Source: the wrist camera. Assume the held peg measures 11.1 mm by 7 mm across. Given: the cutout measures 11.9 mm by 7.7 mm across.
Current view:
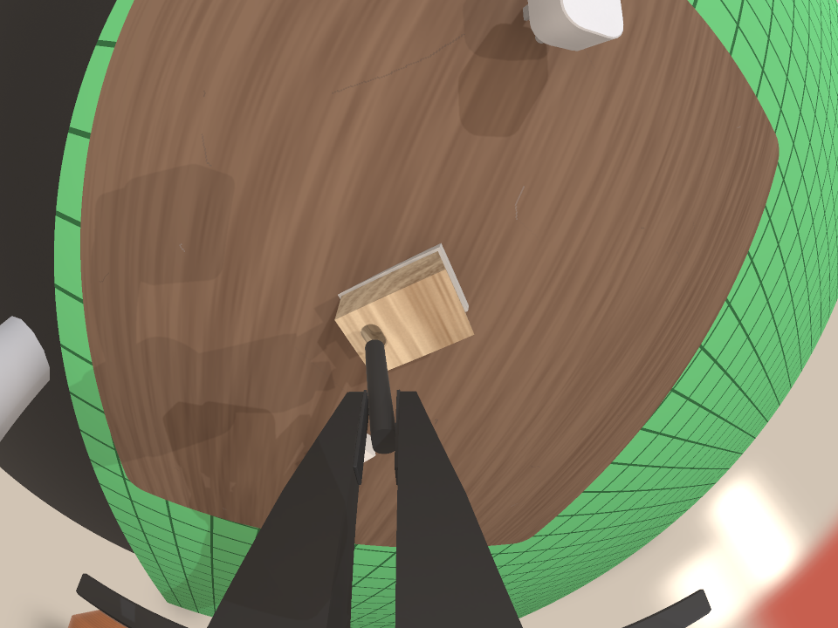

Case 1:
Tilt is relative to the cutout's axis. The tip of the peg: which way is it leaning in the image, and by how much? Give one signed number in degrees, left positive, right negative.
5°
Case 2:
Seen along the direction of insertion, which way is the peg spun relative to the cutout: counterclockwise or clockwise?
It's spun clockwise.
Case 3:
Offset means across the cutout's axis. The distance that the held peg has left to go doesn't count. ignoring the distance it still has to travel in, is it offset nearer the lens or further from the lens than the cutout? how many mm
nearer the lens, 0.7 mm
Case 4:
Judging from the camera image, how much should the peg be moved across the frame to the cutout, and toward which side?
0.9 mm toward the left
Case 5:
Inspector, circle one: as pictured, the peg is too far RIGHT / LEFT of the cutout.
Right
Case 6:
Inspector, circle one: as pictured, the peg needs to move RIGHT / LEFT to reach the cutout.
Left
